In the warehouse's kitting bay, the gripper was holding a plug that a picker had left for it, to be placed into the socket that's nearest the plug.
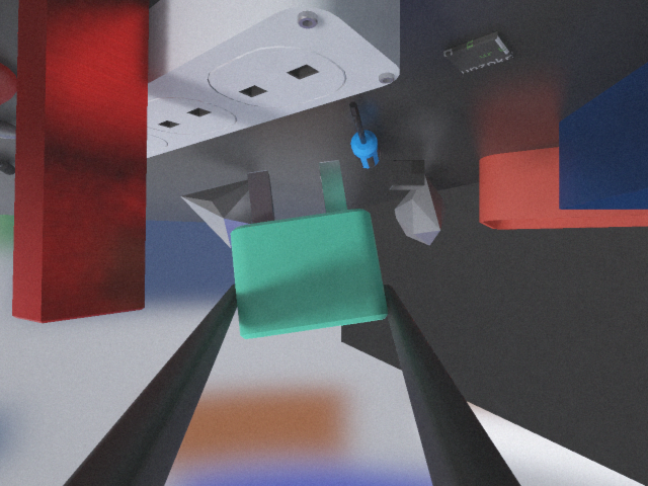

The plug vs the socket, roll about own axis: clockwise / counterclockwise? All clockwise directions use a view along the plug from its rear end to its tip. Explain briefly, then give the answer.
Across its tip, its midline runs from (248,174) to (338,161)
Matched to the socket, that would run from (262,184) to (329,150)
So it's rolled about 38° clockwise
Answer: clockwise

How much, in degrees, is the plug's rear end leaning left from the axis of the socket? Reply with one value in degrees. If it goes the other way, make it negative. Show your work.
Tip at (293,168)
30 mm back along its center line: (306,262)
If it were straight, that would be at (292,265)
The difference has a component of 12.9 px right
At about 3.33 px/mm, that's 12.9 / 3.33 = 3.9 mm
Its rear end leans asin(3.9 / 30) = 7° that way, so its tip points left
Answer: -7

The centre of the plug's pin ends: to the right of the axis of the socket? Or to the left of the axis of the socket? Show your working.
Tip at (293,168), socket at (276,82)
Gap along the axis ≈ 27.1 mm
Pushed straight in, it lands at (294,81)
Its miss has a component of 17.8 px right
Scale that way ≈ 3.22 px/mm
Offset = 17.8 / 3.22 = 5.5 mm
Answer: right

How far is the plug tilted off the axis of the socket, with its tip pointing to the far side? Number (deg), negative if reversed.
+13

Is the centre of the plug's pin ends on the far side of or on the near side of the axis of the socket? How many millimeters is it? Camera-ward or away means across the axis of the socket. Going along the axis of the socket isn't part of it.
1.5 mm to the near side

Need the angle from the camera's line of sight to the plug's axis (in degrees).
65

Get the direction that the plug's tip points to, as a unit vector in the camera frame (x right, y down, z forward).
[-0.14, -0.97, 0.22]

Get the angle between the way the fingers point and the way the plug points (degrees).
58

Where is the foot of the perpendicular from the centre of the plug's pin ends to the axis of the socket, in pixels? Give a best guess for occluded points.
(275,168)
